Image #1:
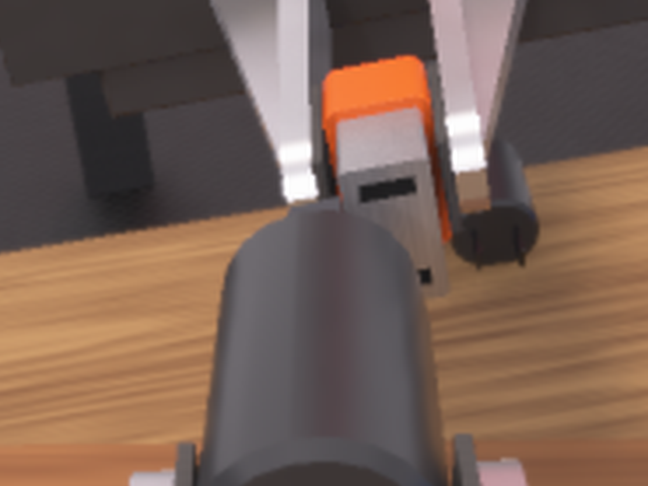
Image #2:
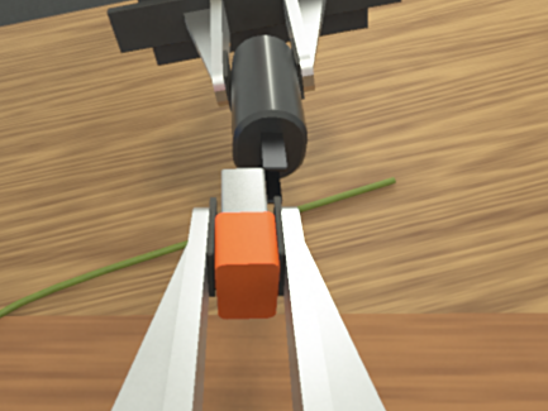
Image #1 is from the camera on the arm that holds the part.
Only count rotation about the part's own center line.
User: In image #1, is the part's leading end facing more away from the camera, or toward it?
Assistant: Away
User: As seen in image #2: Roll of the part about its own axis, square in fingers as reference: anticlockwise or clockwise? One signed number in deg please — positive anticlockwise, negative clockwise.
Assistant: -12.1
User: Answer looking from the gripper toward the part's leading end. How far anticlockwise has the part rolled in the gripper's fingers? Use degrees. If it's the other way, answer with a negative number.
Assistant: 12.1
